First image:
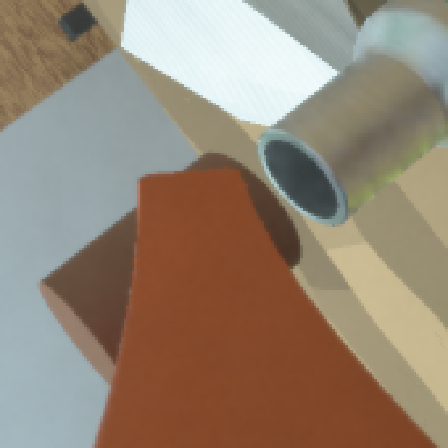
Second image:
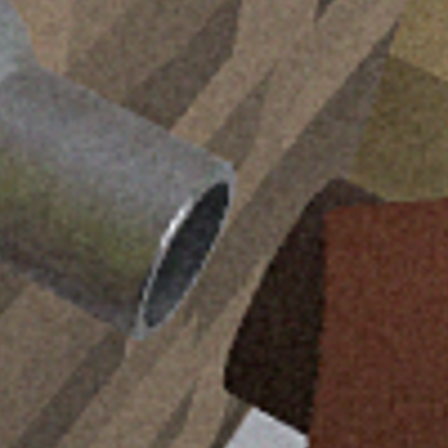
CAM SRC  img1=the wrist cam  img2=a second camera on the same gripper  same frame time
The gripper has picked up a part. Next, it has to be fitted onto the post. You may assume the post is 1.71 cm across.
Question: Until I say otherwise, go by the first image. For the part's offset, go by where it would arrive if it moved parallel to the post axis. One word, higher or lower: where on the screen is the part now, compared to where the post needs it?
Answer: higher
